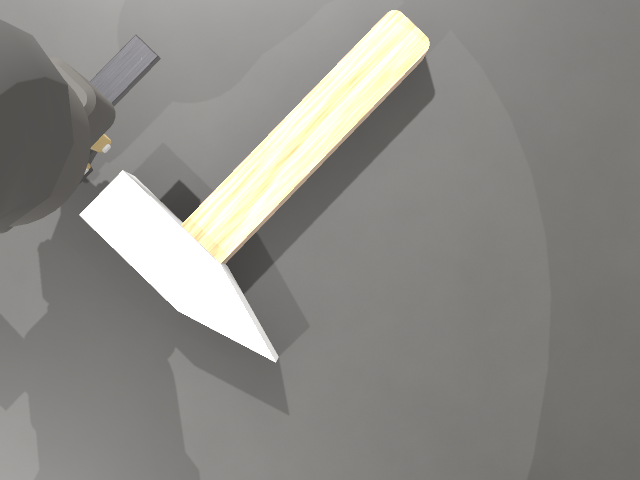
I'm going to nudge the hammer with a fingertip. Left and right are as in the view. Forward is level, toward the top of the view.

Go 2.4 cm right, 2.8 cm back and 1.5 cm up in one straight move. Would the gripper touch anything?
Yes
